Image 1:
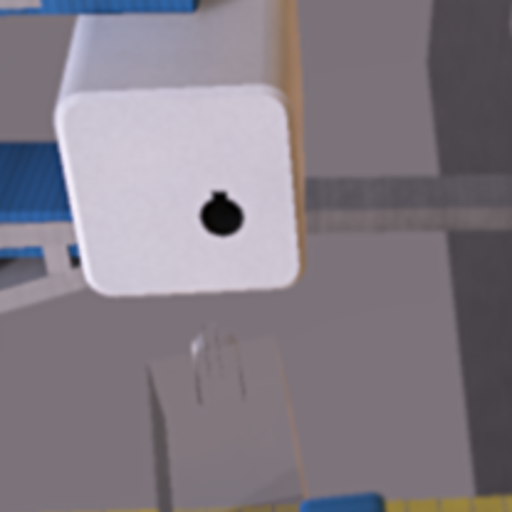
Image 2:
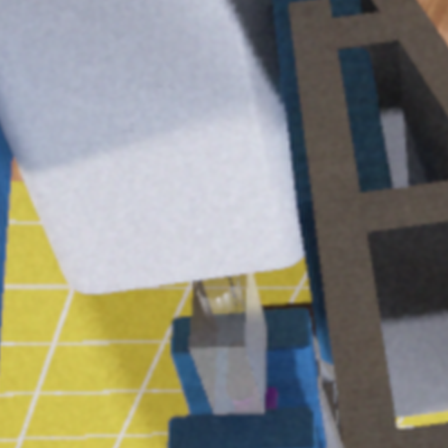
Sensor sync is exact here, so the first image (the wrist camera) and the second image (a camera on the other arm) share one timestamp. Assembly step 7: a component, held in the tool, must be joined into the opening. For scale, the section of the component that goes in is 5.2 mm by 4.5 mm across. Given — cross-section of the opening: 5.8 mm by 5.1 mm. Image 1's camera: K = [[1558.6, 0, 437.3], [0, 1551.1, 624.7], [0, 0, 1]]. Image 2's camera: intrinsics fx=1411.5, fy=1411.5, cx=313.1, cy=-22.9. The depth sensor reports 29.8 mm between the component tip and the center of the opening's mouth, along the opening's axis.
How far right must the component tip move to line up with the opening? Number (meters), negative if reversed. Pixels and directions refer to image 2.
-0.0019
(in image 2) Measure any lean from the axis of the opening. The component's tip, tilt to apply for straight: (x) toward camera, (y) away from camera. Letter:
y
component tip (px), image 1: (215, 347)
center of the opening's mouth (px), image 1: (221, 217)
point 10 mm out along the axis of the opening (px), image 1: (219, 262)
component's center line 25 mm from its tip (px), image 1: (235, 502)
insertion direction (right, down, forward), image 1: [-0.07, -0.69, 0.72]
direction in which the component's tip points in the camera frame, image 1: [-0.17, -0.68, 0.71]
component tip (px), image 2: (213, 283)
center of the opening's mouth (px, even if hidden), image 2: (159, 150)
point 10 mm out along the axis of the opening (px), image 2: (174, 201)
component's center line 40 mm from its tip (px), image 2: (248, 394)
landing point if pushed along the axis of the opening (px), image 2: (176, 145)
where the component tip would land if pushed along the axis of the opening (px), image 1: (223, 202)
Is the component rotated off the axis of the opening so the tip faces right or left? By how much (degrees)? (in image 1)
left, 6 degrees
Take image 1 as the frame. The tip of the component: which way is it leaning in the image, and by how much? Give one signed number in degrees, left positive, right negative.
6°
